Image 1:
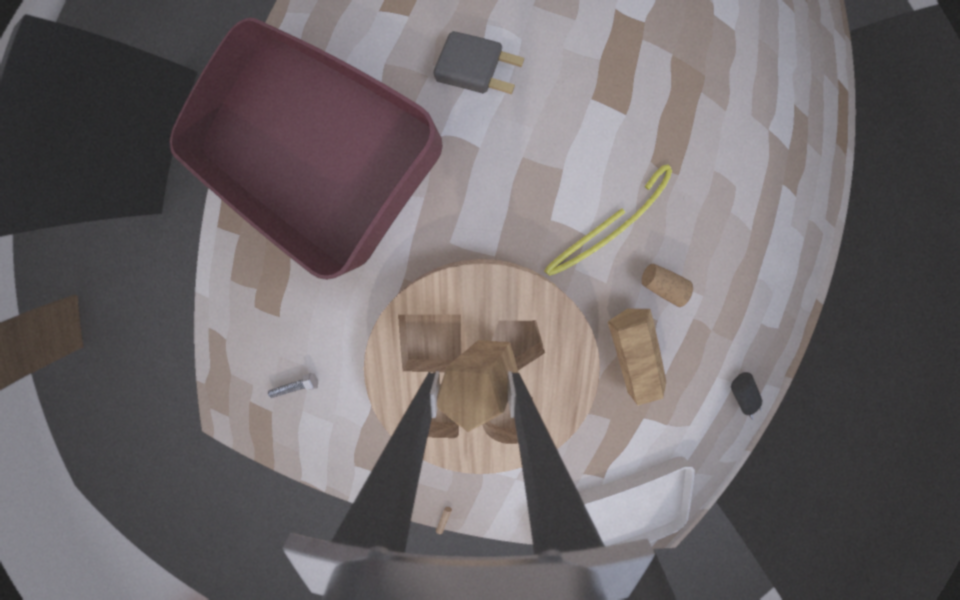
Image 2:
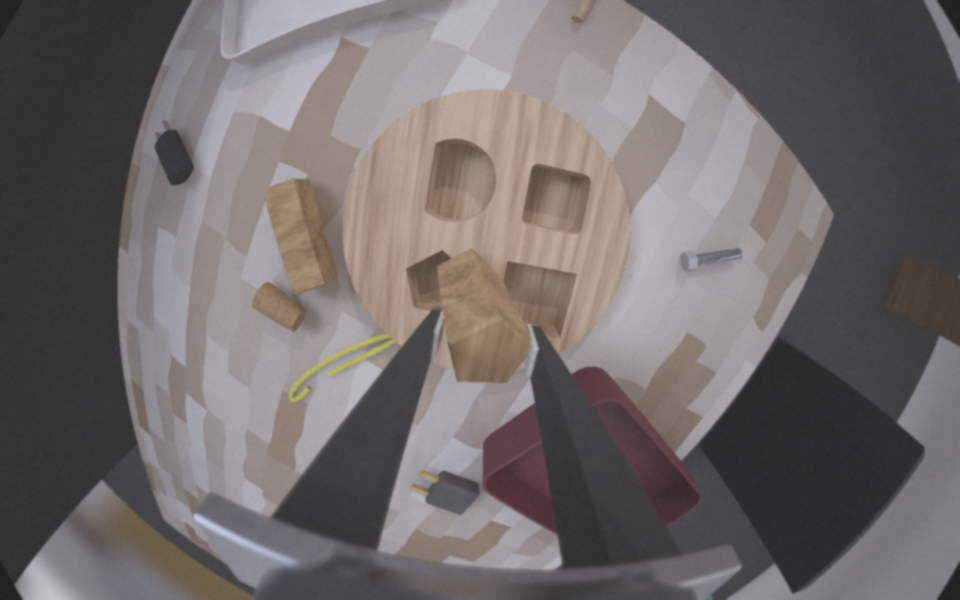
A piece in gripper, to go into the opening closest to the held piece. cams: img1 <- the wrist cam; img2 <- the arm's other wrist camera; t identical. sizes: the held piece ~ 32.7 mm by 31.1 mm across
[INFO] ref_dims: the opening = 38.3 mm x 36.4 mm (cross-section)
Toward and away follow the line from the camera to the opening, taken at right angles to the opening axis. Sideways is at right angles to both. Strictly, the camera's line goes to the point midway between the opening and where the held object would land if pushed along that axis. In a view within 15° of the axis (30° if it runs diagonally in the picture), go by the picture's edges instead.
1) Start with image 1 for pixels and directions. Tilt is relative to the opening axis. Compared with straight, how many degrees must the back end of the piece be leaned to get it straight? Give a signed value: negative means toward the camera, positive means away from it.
+12°

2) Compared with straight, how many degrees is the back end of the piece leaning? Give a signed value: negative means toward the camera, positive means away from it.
-12°

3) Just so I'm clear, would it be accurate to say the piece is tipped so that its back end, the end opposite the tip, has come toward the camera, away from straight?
Yes

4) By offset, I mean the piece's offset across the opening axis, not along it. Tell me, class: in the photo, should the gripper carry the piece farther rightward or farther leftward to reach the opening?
It should carry it farther rightward.

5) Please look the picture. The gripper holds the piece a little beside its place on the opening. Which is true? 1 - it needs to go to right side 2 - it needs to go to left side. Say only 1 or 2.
1

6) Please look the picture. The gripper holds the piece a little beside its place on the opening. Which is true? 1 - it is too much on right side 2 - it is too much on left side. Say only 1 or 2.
2

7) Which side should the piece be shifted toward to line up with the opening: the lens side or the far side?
the lens side

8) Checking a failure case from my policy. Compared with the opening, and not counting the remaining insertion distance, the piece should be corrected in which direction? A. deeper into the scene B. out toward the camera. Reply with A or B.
B

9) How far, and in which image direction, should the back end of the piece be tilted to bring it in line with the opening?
10° to the right
